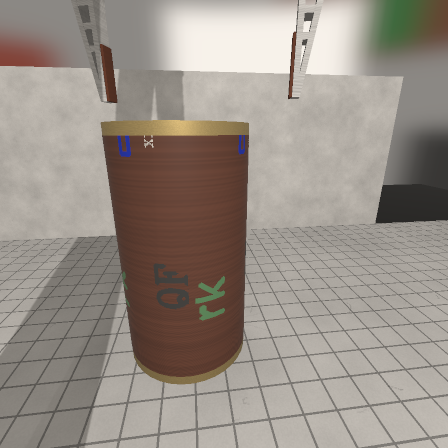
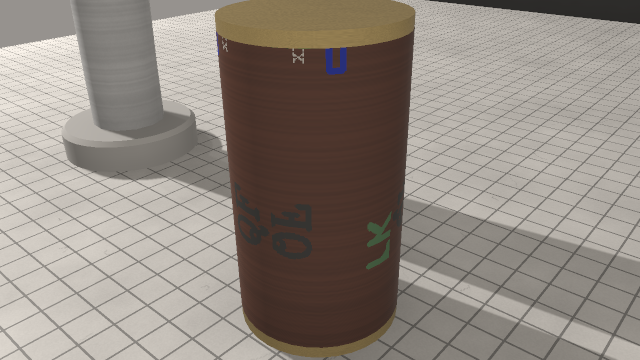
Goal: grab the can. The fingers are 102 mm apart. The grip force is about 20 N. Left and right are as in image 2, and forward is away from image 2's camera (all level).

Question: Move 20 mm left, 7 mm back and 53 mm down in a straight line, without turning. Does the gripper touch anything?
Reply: No
